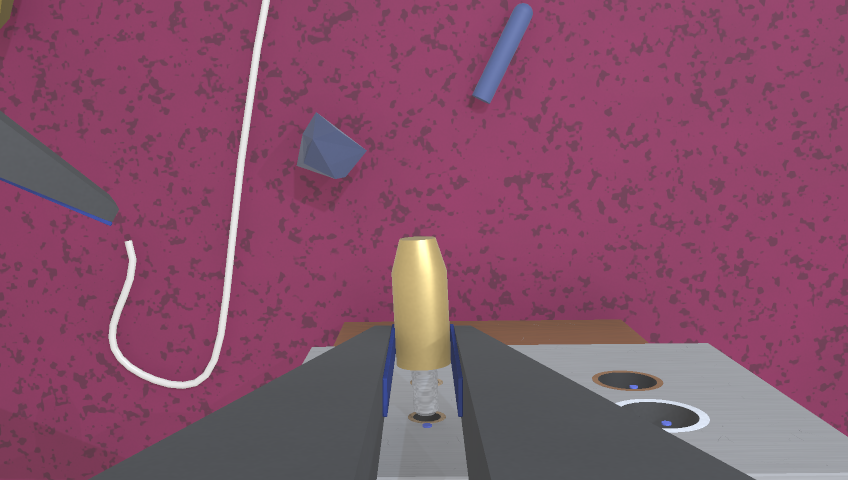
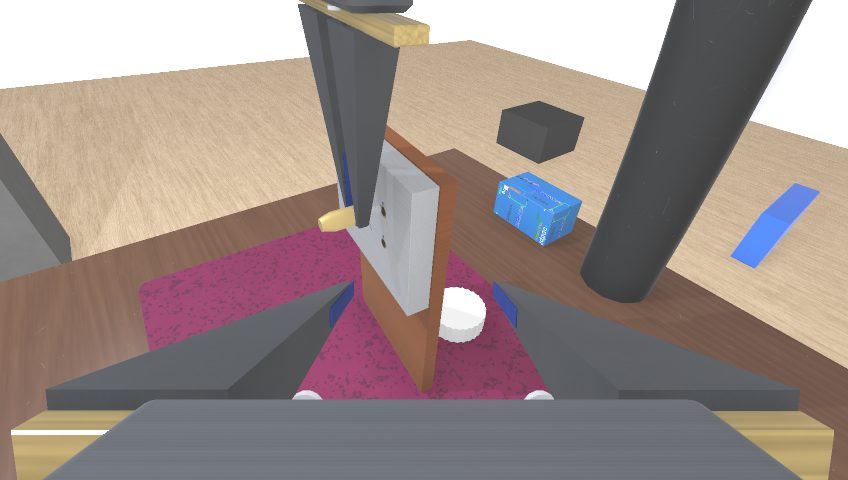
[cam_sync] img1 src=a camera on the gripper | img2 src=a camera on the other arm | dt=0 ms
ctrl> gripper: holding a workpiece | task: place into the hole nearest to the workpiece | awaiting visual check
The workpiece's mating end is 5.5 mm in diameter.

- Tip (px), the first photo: (426, 412)
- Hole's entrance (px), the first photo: (427, 416)
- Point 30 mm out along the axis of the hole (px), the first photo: (425, 281)
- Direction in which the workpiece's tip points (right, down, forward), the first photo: [0.05, 0.99, 0.11]
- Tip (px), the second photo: (380, 207)
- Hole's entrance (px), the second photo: (383, 211)
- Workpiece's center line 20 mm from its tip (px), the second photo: (349, 216)
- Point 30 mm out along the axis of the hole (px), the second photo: (336, 224)
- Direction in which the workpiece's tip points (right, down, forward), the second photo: [0.84, -0.30, 0.46]
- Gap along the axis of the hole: 2 mm
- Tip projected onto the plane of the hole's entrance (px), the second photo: (383, 206)
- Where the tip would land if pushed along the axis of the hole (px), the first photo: (426, 422)
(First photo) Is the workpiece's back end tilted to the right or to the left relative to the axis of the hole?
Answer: Left
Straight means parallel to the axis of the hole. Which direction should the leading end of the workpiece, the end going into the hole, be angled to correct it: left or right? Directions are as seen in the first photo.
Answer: left
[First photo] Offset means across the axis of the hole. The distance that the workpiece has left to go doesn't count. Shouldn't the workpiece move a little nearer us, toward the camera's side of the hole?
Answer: No
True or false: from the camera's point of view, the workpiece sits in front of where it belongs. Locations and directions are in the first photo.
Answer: True
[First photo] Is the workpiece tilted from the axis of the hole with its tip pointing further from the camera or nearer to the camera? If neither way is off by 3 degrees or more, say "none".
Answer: none
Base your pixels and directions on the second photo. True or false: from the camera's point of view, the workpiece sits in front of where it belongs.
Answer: True
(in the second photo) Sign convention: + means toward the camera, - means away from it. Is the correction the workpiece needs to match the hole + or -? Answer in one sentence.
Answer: The correction is -.
